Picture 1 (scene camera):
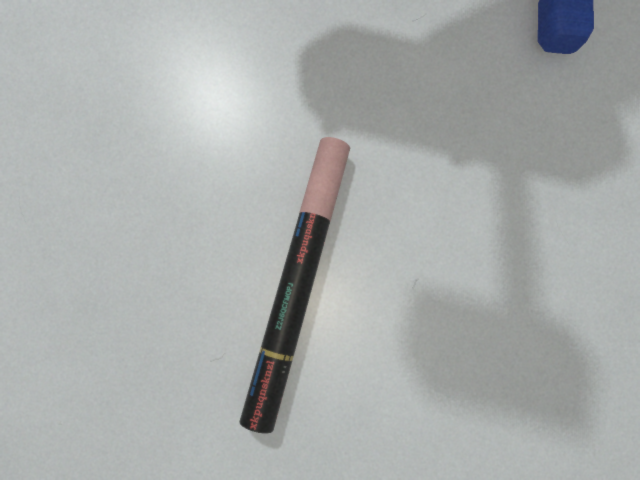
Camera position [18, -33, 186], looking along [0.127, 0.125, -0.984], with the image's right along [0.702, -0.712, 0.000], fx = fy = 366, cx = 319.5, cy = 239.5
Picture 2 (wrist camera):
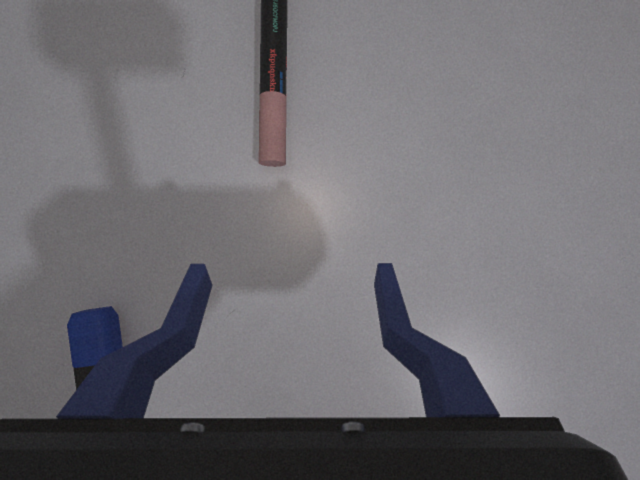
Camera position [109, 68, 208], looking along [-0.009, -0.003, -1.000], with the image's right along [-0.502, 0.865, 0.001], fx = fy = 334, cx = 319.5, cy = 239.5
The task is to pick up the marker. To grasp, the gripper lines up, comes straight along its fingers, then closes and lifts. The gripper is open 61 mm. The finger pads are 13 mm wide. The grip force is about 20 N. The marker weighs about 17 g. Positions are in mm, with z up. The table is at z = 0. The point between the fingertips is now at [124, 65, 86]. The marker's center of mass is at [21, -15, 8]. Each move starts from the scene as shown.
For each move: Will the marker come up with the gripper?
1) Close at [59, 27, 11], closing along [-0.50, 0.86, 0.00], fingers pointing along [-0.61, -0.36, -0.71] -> Yes.
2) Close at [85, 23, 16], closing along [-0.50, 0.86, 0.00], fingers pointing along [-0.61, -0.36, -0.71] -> No.
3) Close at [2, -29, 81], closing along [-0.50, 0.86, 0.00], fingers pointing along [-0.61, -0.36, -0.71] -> No.
